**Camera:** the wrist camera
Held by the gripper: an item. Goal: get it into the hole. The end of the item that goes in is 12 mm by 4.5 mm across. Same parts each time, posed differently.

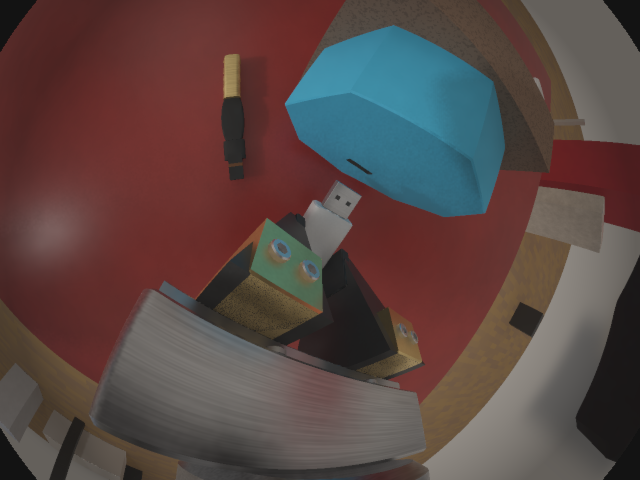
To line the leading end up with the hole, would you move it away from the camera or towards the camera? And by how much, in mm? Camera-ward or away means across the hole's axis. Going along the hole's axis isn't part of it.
Away, 3.0 mm
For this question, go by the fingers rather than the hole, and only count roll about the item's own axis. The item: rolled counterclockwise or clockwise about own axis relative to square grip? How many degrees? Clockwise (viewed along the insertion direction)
Counterclockwise, 2°
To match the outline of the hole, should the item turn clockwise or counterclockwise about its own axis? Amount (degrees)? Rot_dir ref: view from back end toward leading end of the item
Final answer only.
0°
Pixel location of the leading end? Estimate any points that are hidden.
(349, 187)
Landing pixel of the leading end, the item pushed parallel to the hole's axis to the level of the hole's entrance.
(360, 165)

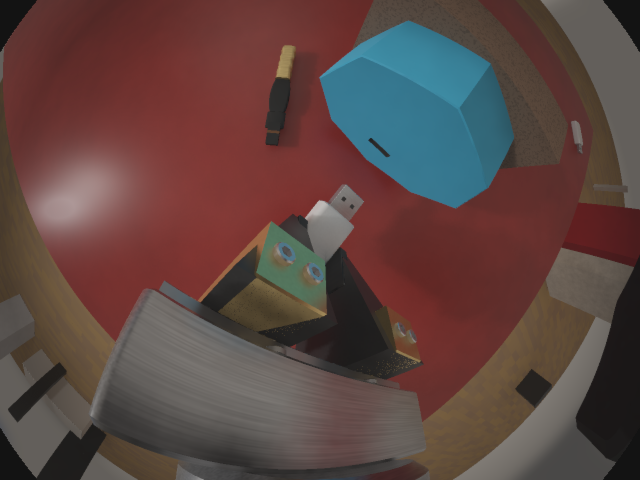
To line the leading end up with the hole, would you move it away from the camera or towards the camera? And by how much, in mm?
Away, 0.3 mm
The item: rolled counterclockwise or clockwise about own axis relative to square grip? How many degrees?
Counterclockwise, 3°
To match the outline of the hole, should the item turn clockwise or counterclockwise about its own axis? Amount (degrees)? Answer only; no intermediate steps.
Counterclockwise, 12°
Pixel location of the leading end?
(353, 192)
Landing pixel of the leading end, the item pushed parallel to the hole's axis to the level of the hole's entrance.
(386, 153)

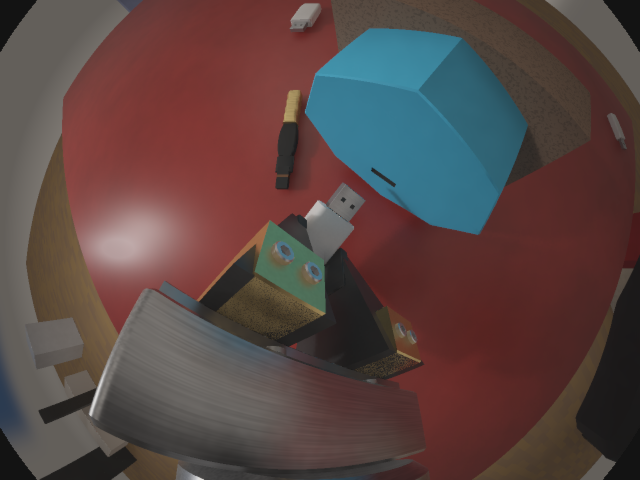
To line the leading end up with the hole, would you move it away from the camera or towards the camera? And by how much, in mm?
Towards, 2.2 mm
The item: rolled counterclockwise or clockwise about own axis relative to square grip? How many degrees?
Clockwise, 1°
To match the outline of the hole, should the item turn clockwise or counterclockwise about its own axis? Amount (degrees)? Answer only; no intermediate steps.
Counterclockwise, 35°
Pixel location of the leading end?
(354, 191)
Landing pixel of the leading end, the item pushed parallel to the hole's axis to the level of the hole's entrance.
(370, 169)

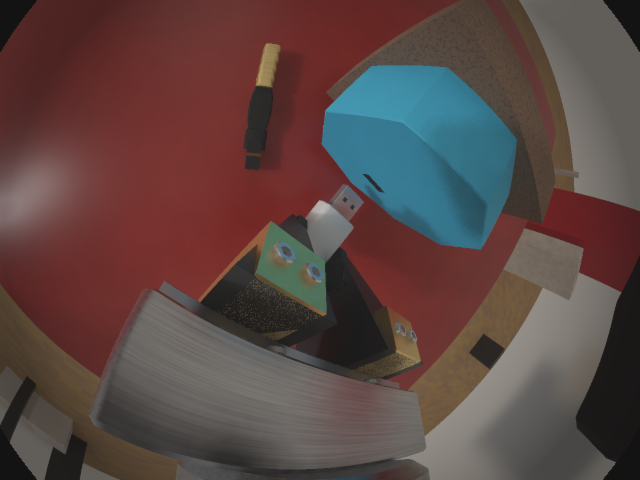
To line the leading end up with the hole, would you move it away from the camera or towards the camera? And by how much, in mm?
Towards, 0.5 mm
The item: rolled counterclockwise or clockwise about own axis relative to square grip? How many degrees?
Clockwise, 6°
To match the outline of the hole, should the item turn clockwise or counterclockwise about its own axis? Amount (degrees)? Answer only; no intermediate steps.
Counterclockwise, 6°
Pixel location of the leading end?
(353, 192)
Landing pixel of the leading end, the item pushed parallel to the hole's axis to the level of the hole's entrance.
(365, 177)

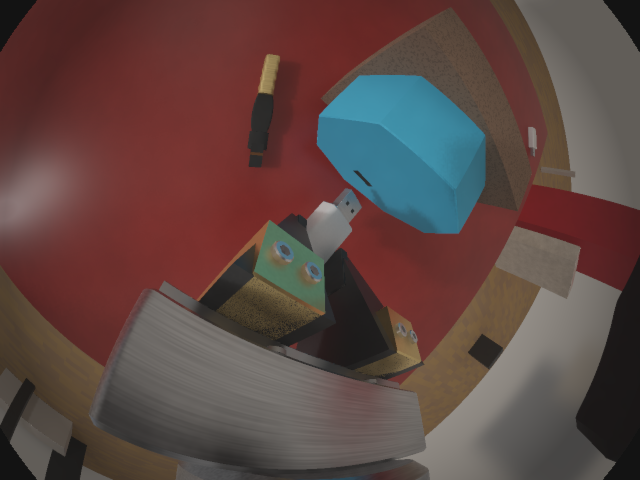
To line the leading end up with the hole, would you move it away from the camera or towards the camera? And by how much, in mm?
Away, 6.8 mm
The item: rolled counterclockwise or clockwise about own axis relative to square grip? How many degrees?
Clockwise, 15°
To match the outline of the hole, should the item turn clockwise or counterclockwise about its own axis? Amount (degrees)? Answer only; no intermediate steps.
Counterclockwise, 15°
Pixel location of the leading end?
(354, 197)
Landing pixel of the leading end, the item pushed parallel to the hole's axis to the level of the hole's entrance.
(369, 178)
